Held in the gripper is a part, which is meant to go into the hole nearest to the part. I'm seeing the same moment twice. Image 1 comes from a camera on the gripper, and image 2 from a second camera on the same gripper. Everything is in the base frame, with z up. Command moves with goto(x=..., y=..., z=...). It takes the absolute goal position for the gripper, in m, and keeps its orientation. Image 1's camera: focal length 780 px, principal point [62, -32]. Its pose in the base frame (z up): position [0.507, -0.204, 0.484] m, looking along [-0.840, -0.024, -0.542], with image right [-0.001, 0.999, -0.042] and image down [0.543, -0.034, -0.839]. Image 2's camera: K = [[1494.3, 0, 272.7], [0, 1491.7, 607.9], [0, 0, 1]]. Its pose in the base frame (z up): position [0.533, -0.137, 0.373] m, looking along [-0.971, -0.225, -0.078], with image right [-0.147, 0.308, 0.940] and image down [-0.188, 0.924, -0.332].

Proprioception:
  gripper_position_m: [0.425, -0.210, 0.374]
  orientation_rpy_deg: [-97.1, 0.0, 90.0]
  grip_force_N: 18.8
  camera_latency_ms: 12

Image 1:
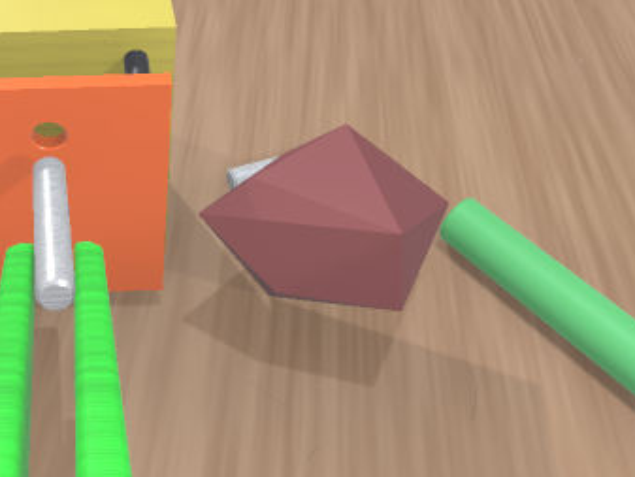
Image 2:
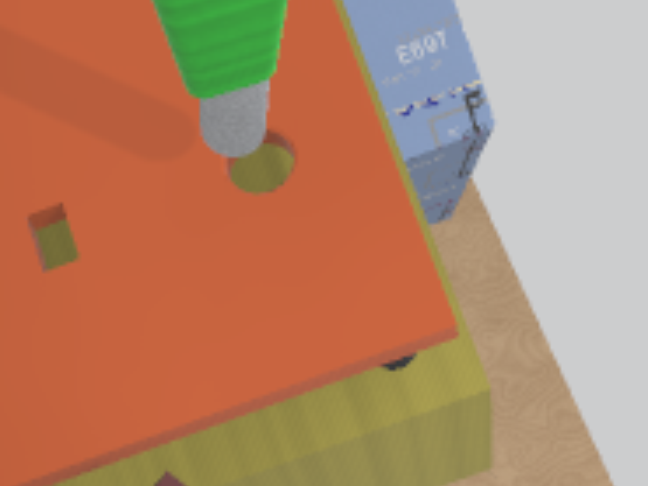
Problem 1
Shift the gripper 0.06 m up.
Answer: goto(x=0.425, y=-0.210, z=0.434)
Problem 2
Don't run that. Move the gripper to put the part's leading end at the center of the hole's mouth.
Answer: goto(x=0.418, y=-0.210, z=0.375)
